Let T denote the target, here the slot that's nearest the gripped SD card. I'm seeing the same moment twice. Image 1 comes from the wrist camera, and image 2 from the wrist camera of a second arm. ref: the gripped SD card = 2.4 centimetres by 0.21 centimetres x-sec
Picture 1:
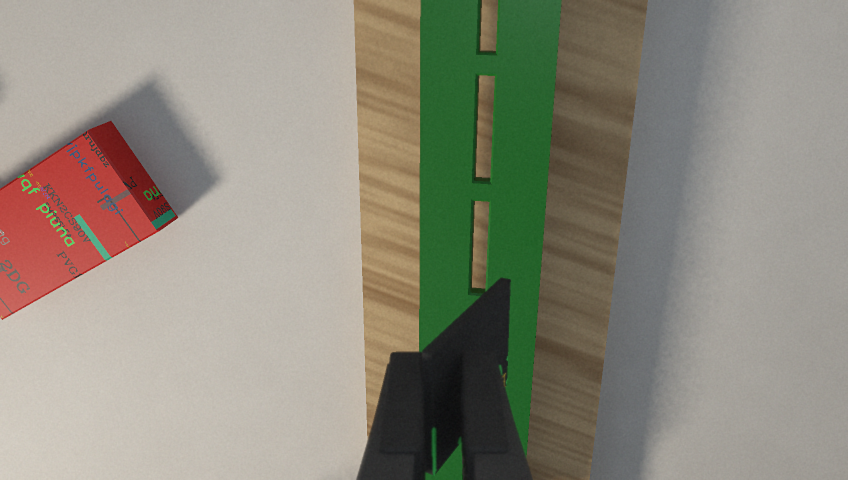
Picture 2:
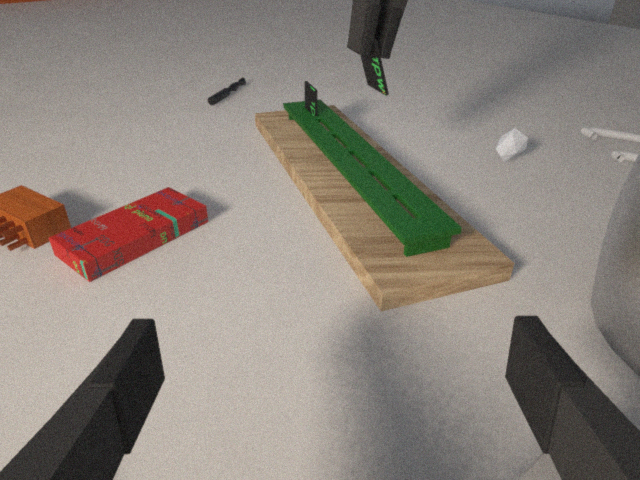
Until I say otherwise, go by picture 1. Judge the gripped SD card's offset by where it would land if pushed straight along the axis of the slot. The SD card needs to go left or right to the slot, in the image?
Left

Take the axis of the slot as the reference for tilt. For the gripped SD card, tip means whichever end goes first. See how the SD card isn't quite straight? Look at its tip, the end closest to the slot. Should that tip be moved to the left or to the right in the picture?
Left

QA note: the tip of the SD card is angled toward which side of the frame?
Right

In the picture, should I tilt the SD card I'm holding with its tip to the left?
Yes

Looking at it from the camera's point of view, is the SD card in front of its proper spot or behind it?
front
